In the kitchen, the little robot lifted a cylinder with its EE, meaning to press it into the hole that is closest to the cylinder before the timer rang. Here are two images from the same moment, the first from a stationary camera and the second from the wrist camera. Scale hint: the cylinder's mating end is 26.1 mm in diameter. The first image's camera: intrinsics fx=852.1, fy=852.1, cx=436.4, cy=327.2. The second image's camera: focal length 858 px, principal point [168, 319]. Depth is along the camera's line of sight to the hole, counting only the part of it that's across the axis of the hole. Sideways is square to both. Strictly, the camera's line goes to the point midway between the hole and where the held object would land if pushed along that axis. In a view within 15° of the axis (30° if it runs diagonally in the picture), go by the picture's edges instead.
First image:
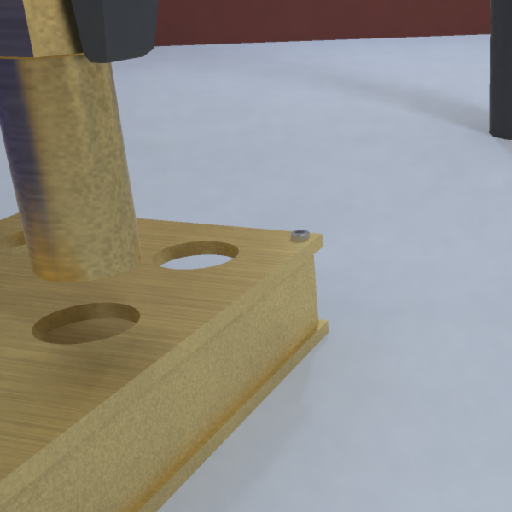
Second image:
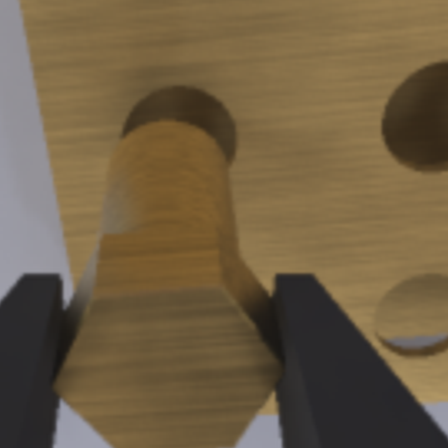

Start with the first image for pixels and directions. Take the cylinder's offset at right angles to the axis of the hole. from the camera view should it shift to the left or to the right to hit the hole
to the left

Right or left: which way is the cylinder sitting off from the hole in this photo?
right
